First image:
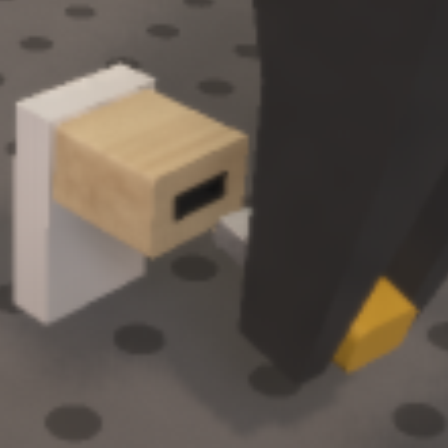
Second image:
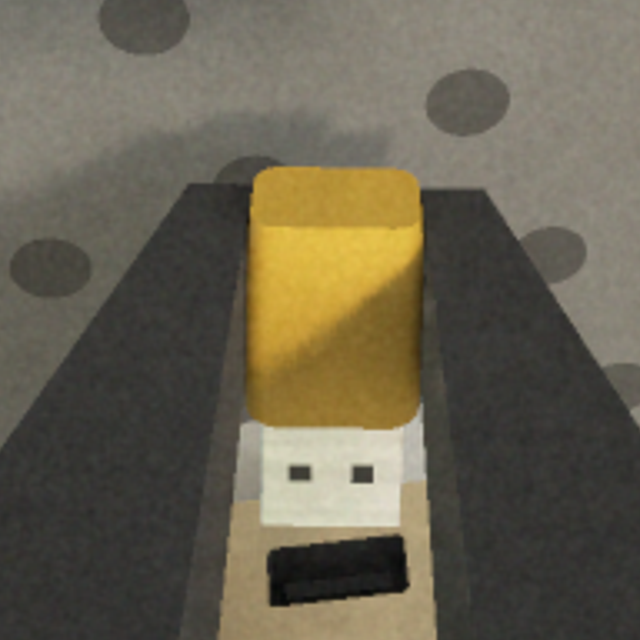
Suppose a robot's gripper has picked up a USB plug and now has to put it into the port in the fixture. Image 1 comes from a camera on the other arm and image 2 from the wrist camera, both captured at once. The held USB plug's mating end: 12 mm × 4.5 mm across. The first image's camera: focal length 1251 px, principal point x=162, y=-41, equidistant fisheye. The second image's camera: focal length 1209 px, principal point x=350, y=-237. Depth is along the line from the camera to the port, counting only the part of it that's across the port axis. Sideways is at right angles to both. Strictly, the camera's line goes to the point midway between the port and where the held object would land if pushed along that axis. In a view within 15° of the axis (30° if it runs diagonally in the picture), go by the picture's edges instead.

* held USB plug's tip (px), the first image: x=242, y=218
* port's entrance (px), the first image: x=200, y=196
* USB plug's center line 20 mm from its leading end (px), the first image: x=330, y=296
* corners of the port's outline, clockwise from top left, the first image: x=174, y=195, x=227, y=169, x=225, y=196, x=172, y=224
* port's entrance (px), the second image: x=337, y=569
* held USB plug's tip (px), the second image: x=330, y=506
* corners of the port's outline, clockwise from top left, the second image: x=267, y=549, x=403, y=533, x=410, y=591, x=267, y=608
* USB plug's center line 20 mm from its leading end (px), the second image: x=334, y=310
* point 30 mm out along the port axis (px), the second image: x=309, y=338
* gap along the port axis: 9 mm
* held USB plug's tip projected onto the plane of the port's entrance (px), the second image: x=338, y=569
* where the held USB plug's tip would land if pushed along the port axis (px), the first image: x=200, y=196
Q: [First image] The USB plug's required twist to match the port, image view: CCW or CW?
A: CCW
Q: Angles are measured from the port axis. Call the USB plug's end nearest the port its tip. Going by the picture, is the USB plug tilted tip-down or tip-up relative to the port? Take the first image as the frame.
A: tip-up
